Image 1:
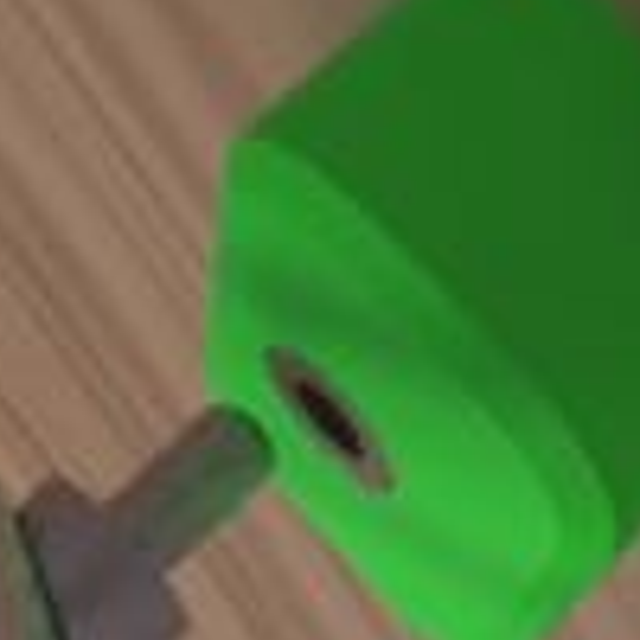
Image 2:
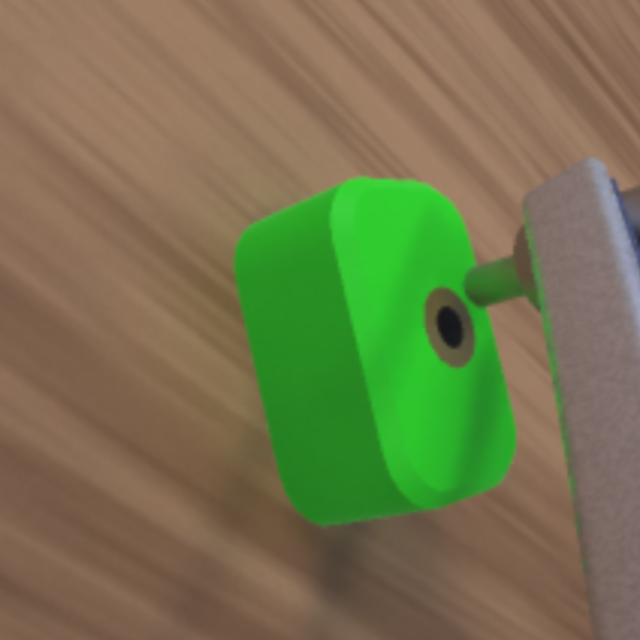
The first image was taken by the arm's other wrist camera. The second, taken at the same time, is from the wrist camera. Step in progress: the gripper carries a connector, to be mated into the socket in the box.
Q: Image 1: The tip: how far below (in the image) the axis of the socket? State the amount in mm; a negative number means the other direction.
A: -2.6
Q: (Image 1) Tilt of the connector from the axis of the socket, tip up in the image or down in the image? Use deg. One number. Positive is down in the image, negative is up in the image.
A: -1
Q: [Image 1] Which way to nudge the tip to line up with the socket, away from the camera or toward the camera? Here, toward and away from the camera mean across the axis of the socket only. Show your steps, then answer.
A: Image 1: tip at [251, 430], socket at [330, 419]
Image 2: tip at [472, 289], socket at [450, 327]
Let g be the gap along the axis, d the offset away from image 1's camera, and s the offset downward in image 1
s ≈ -2.6 mm
In image 1 it looks 3.9 mm out along the axis: 0.96 g + 0.28 d = 3.9
In image 2 it looks -3.9 mm across the axis (down is positive): -0.97 d - 0.26 s = -3.9
Solving: g = 2.7 mm, d = 4.7 mm
=> toward
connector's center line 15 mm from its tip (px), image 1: [68, 600]
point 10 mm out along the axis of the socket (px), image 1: [203, 534]
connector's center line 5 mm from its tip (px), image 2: [503, 280]
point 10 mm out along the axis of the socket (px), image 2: [513, 307]
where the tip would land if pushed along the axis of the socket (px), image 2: [456, 294]
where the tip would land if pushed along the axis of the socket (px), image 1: [284, 401]
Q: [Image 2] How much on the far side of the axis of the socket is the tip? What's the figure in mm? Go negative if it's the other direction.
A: 3.8
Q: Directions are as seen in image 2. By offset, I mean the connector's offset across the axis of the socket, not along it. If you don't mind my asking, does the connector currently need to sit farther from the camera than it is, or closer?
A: closer
